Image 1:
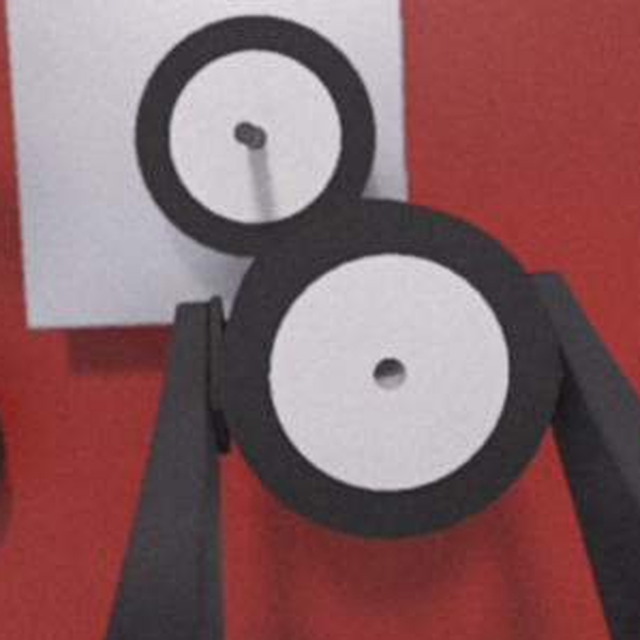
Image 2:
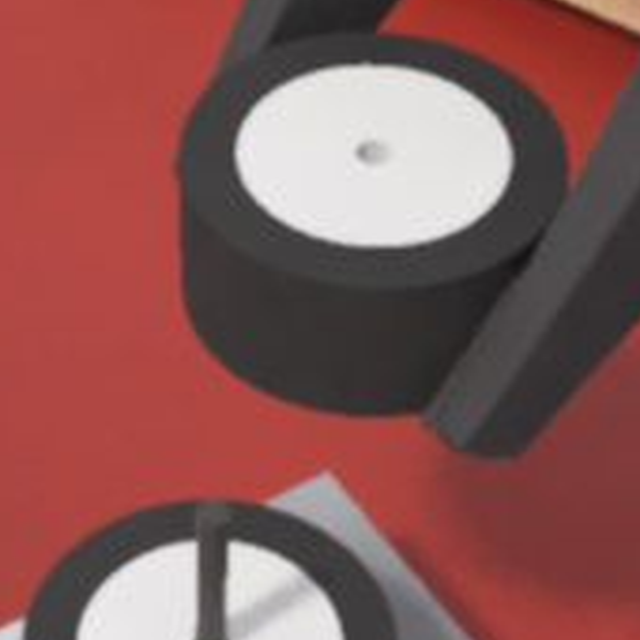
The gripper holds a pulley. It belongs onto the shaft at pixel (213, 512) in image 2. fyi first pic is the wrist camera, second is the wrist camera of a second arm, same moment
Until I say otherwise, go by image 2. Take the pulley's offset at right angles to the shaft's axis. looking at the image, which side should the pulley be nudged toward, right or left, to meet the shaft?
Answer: left

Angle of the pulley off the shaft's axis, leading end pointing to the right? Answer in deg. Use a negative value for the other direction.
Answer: 2

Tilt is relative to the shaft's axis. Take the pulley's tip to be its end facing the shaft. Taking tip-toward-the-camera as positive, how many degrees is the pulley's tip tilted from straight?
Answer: 2 degrees

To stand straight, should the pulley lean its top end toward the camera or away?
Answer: toward

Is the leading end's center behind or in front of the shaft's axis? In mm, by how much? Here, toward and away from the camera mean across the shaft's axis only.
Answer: behind, 27.6 mm

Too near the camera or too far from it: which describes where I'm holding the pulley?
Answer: Too far from it.
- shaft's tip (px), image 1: [244, 132]
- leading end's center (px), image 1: [371, 341]
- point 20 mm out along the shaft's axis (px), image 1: [230, 126]
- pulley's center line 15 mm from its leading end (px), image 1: [386, 368]
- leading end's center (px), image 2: [367, 287]
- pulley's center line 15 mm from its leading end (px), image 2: [373, 171]
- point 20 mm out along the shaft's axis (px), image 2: [217, 362]
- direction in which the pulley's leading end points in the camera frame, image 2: [-0.04, 0.72, 0.70]
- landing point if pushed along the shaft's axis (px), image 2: [366, 299]
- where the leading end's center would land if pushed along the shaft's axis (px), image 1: [370, 338]

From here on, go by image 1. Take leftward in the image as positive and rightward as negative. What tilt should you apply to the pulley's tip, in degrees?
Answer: -2°

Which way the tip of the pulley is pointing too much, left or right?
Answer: It points too much to the left.
